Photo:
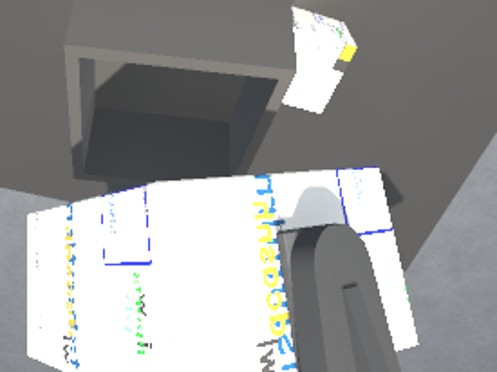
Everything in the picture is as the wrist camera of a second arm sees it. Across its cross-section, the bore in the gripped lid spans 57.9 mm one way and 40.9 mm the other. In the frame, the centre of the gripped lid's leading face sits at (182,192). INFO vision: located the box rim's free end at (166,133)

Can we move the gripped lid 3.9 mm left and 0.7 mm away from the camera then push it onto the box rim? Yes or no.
No. Swing the gripped lid's back end 10° left and 19° towards the camera, pivoting on its leading end. Turn it 23° counterclockwise, as seen from its back end. Then make that move, and push it straight on.
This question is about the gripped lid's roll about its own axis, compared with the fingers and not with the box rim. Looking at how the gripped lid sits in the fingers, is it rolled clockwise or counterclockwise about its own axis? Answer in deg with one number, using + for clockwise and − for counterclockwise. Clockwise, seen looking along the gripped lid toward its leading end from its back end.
-6
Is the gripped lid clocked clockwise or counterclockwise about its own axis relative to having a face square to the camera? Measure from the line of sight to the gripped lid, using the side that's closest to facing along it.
Clockwise
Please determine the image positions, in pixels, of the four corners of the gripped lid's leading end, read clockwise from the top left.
(26,213), (152,181), (378,166), (197,198)
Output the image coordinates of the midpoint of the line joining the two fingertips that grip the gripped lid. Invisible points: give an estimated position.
(184,237)
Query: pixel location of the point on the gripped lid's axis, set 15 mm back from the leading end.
(190,277)
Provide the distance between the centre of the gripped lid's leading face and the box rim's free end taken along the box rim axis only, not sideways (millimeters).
12.5
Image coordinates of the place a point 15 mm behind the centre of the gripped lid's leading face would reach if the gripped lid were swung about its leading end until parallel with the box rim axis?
(177,275)
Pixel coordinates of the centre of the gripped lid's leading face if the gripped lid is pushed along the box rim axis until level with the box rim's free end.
(185,133)
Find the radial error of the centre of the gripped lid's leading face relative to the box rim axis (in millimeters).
4.0
